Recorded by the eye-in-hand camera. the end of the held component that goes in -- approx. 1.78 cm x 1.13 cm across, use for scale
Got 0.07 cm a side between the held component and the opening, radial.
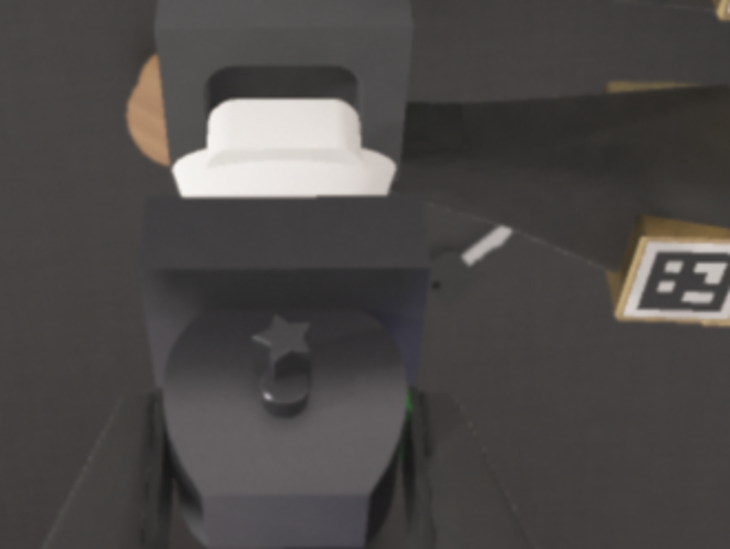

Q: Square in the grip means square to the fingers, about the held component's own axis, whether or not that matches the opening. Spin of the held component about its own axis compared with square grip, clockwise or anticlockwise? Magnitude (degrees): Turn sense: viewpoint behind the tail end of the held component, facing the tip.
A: 0°

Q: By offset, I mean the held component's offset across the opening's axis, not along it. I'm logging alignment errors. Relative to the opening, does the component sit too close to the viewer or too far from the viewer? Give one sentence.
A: It sits too close to the viewer.

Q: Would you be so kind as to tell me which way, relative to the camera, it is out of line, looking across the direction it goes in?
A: Toward the camera
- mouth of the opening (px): (284,110)
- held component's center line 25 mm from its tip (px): (284,287)
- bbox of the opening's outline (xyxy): [208, 68, 359, 149]
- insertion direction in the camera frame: [0.00, -0.75, 0.67]
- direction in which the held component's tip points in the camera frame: [0.00, -0.75, 0.66]
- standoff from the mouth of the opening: 7.6 mm
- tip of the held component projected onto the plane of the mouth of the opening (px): (284,96)
